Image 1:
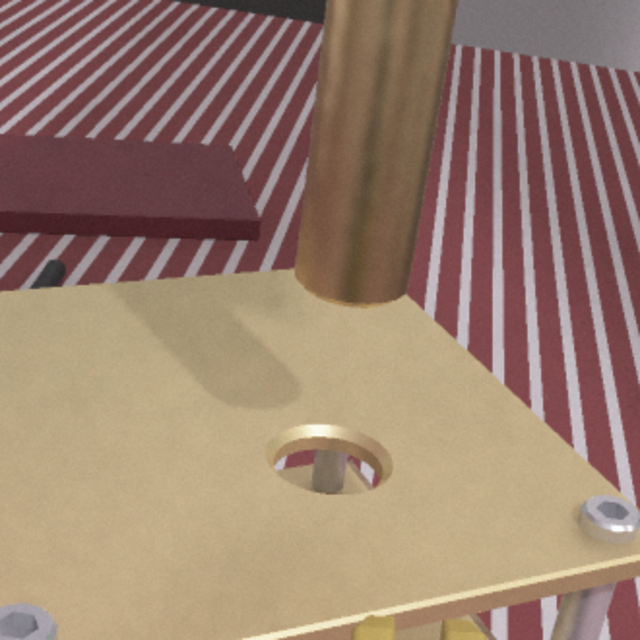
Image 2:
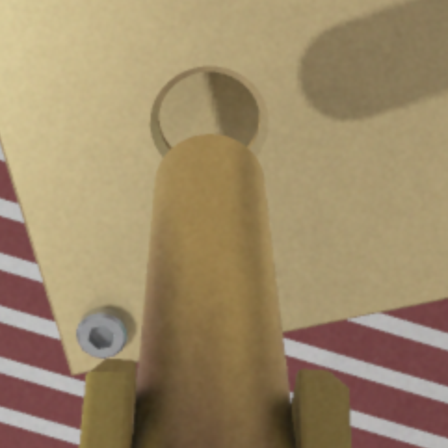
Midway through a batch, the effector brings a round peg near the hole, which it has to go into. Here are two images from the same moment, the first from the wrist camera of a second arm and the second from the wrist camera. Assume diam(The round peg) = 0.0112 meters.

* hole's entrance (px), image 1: (329, 458)
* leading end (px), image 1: (350, 286)
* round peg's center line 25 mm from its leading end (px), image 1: (389, 20)
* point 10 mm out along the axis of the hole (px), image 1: (340, 376)
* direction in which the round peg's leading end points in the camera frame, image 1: [-0.13, 0.84, 0.53]
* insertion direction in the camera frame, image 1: [-0.12, 0.83, 0.54]
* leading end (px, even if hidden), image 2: (209, 183)
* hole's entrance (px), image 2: (209, 123)
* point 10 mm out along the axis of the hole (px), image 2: (209, 152)
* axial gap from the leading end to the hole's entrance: 20 mm
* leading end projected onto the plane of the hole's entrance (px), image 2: (209, 120)
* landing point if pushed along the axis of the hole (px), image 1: (326, 458)
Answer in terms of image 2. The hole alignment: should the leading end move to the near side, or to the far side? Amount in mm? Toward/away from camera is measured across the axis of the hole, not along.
0 mm
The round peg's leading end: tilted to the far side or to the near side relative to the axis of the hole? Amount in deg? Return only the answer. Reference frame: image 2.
near side, 1 deg
